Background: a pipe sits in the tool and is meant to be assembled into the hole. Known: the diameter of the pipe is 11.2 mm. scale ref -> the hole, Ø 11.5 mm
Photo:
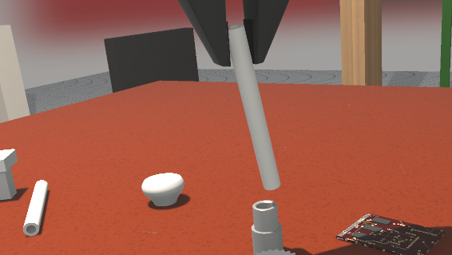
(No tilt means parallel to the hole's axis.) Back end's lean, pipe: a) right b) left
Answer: b
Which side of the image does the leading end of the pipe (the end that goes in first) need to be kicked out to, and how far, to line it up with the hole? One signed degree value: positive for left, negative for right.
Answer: 8°
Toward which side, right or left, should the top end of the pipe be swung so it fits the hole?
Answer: right
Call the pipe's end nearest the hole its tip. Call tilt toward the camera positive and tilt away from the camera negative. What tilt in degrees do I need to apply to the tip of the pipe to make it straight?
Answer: +10°
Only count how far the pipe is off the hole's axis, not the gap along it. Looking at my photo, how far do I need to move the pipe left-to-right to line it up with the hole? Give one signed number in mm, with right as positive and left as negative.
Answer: -5.8 mm
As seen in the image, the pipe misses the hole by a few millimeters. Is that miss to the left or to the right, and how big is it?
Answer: To the right, 5.8 mm
